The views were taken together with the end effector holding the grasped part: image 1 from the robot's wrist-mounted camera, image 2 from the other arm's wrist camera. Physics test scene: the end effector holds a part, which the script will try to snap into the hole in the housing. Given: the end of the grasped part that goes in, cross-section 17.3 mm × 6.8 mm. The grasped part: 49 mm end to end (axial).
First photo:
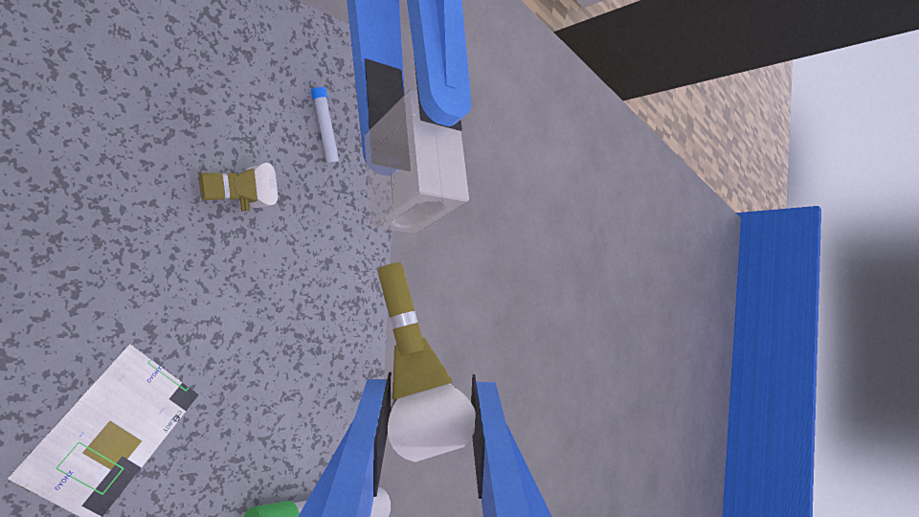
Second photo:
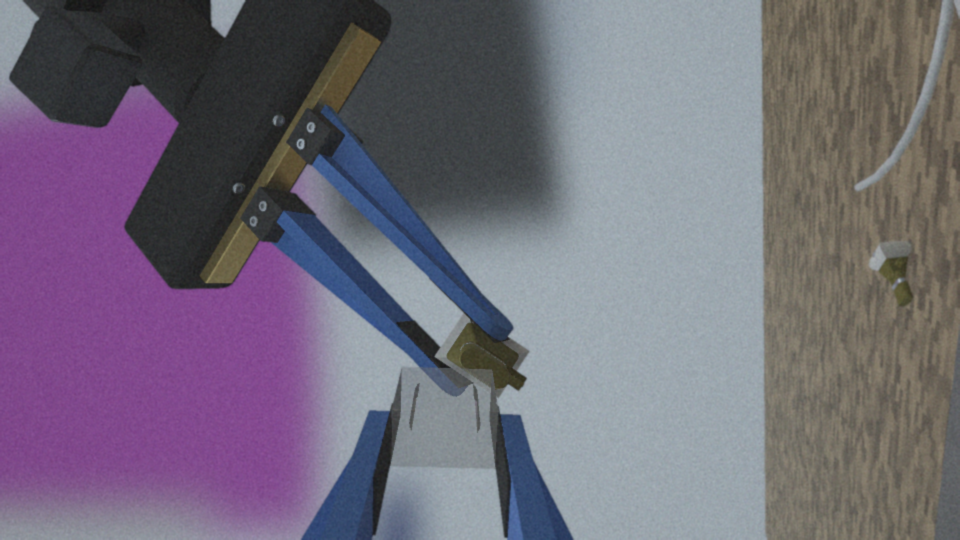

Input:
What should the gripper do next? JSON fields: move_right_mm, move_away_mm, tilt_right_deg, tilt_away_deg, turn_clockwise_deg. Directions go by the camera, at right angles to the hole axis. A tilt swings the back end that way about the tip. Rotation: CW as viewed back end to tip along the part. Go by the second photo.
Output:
{"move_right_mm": -11.6, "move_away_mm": 2.2, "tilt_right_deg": -1, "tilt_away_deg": -13, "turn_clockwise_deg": 31}
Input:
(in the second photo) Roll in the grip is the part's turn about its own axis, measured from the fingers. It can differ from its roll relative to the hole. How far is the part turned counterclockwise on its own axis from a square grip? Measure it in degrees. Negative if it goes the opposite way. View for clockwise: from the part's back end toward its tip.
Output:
-3
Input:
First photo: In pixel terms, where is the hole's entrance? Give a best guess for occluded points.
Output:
(418, 215)
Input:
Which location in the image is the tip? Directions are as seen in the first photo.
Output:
(389, 268)
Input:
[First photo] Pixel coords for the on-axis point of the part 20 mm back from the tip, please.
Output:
(409, 340)
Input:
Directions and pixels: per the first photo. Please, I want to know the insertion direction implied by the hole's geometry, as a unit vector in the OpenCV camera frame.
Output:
[-0.11, -0.95, 0.29]
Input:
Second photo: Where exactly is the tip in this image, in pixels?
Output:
(484, 368)
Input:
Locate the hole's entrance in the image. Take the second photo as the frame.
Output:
(446, 392)
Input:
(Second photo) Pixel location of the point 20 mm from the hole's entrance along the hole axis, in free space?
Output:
(447, 367)
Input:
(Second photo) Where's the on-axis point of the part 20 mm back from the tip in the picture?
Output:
(483, 360)
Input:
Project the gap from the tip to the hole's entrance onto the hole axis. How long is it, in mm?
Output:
11.5 mm
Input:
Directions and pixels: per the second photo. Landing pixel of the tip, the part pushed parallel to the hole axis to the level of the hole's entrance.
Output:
(486, 383)
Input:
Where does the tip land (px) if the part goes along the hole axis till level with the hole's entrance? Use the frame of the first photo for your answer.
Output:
(386, 228)
